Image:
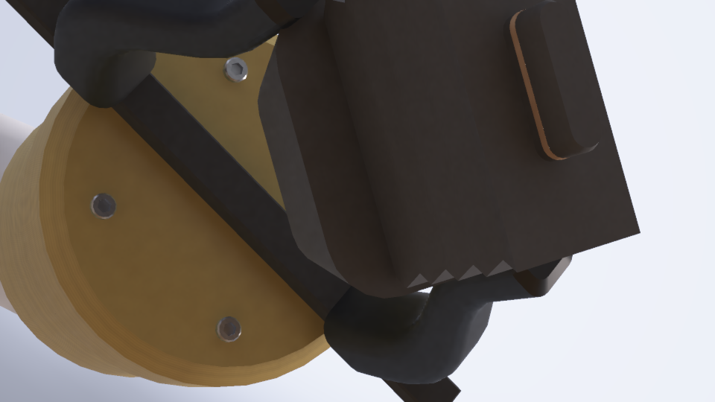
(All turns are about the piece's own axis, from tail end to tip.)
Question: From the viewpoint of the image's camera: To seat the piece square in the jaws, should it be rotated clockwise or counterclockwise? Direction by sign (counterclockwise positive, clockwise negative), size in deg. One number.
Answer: 31

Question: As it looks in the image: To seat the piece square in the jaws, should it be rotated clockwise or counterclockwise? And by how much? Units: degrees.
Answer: 31 degrees counterclockwise

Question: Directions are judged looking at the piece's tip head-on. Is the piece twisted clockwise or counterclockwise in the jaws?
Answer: Clockwise

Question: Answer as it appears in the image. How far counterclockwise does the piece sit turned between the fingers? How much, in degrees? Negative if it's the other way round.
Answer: -31
